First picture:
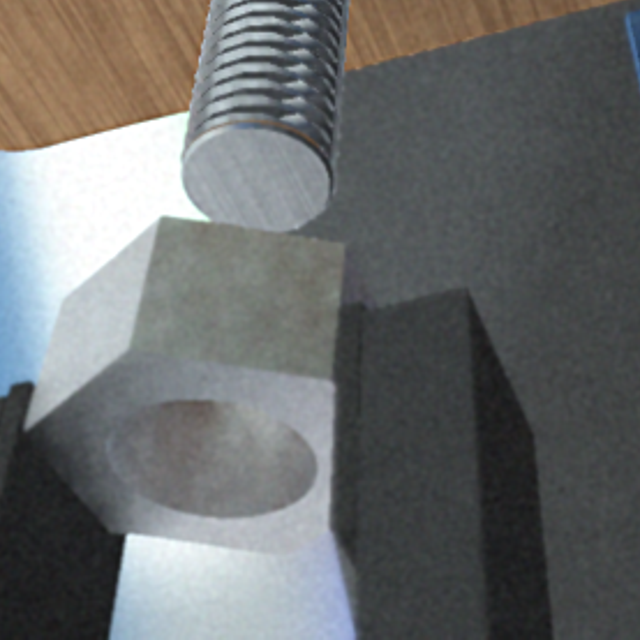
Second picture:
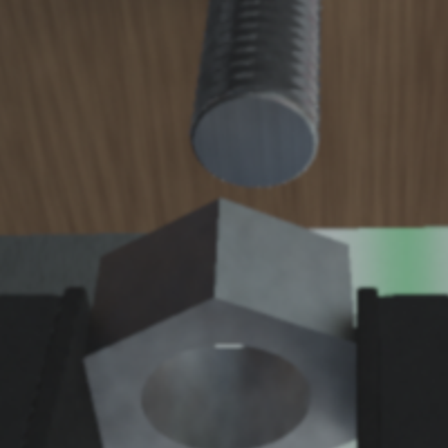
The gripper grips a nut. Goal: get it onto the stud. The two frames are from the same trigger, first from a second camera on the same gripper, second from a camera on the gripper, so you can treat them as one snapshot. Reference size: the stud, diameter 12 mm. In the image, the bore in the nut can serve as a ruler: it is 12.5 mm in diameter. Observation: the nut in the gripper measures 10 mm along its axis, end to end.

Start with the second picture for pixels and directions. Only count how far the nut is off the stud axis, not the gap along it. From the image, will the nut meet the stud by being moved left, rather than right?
No
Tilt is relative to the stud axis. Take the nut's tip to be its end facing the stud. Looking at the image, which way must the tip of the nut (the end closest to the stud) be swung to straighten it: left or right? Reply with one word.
right
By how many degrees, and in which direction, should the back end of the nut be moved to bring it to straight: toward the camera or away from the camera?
2°, away from the camera
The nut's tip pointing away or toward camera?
away
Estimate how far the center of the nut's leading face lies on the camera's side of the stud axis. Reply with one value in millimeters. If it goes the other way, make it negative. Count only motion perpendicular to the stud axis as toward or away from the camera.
-2.6
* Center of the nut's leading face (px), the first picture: (235, 323)
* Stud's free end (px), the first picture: (256, 183)
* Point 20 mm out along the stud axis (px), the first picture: (226, 404)
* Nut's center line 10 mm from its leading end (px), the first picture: (212, 458)
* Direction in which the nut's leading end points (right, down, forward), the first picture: [0.05, -0.66, 0.75]
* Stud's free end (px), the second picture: (254, 143)
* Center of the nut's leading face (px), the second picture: (230, 296)
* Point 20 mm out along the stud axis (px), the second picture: (240, 317)
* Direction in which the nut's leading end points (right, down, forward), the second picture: [-0.07, -0.59, 0.80]
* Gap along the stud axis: 15.8 mm
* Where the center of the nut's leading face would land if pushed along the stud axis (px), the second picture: (242, 164)
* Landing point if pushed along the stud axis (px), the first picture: (258, 156)
